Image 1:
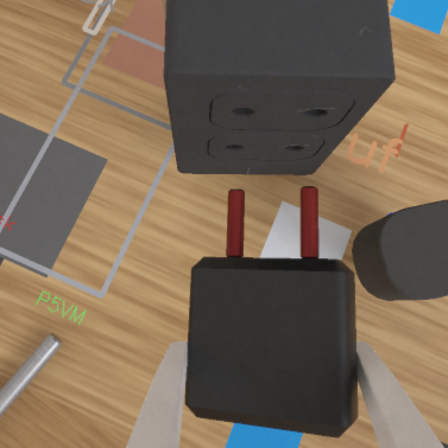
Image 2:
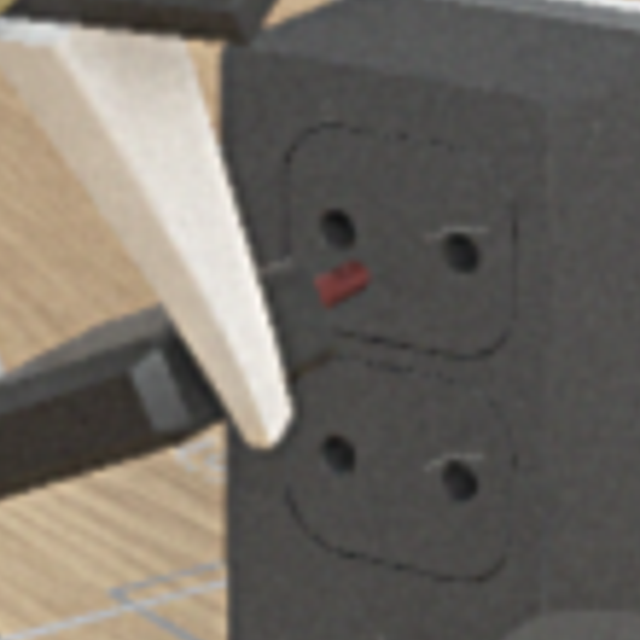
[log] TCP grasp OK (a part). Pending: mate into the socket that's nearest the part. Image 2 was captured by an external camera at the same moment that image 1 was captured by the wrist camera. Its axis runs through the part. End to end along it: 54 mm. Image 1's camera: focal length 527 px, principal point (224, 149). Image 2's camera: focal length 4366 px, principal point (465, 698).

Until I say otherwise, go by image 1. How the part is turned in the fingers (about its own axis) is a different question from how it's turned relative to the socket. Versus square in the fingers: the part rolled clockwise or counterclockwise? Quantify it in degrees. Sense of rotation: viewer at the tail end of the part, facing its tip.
Counterclockwise, 23°
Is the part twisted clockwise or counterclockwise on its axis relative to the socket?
Counterclockwise
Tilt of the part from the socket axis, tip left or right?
Right
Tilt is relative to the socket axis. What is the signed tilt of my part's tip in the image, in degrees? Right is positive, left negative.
2°
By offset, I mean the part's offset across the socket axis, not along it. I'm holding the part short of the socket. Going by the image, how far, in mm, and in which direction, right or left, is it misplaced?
2.4 mm, left
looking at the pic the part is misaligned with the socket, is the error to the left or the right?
to the left
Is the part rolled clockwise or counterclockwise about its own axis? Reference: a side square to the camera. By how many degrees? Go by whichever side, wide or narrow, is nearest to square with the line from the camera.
Counterclockwise, 18°
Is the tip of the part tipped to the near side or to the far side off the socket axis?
Near side
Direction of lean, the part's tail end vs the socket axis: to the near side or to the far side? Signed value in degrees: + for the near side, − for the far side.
-2
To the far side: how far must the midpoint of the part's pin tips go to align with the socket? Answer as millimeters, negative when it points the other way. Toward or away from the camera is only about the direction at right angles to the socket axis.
-1.3
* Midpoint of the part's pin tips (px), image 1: (271, 188)
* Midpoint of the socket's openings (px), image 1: (279, 112)
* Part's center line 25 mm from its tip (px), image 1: (270, 291)
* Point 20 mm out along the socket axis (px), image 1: (281, 188)
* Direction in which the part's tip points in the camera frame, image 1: [0.03, -0.97, 0.24]
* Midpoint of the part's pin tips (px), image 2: (302, 292)
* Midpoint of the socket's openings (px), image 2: (397, 242)
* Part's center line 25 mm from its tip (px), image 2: (187, 355)
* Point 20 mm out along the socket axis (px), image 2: (315, 284)
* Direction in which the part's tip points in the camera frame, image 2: [0.54, -0.38, 0.75]
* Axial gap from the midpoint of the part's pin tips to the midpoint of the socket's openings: 19.7 mm
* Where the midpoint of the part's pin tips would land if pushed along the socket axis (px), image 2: (383, 251)
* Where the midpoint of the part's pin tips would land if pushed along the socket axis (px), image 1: (270, 114)
